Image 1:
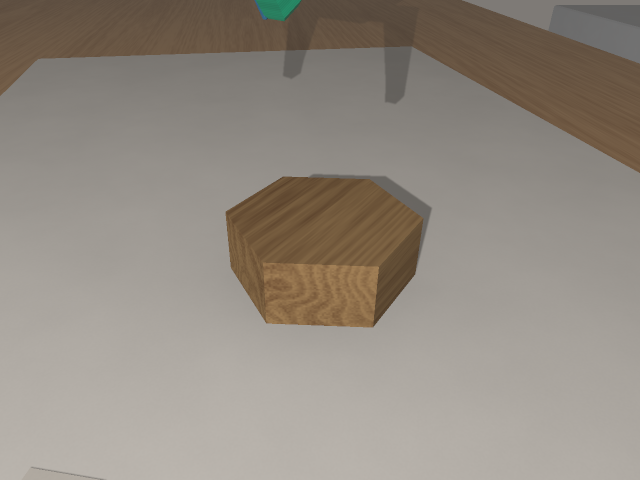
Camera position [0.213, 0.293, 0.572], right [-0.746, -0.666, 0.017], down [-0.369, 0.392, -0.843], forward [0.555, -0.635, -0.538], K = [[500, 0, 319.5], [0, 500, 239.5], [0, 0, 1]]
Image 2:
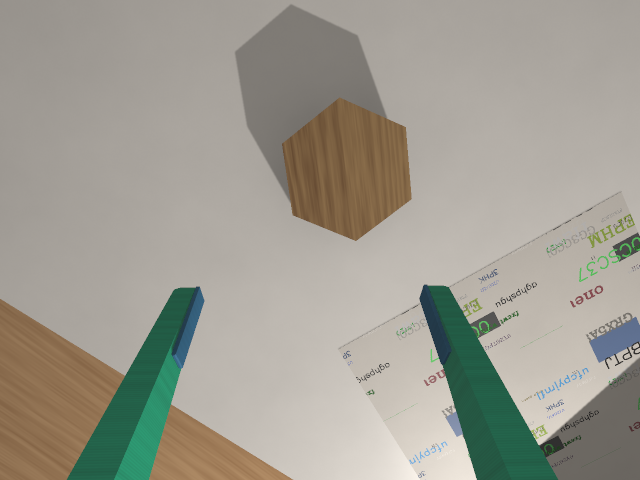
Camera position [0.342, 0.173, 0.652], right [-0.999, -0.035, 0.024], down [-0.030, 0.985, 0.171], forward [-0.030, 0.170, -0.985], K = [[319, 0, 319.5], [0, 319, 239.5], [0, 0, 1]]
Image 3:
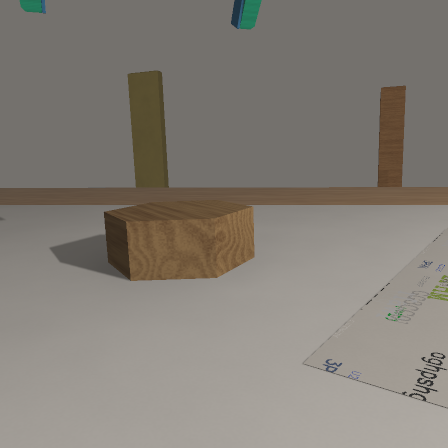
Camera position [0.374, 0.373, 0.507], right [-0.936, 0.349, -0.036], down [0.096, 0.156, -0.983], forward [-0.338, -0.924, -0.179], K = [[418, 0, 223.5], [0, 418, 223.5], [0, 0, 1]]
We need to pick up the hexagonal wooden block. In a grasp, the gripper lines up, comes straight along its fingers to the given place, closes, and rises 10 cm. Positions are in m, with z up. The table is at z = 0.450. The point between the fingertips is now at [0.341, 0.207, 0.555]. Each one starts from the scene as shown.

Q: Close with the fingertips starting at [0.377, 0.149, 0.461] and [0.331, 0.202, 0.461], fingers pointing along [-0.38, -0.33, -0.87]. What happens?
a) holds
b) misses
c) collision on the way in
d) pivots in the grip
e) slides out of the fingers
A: e

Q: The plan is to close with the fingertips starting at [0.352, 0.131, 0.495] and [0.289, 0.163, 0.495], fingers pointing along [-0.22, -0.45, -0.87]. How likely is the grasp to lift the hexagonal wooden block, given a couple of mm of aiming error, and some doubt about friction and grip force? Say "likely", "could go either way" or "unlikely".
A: unlikely

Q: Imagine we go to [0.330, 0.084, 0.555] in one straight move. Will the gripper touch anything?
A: No
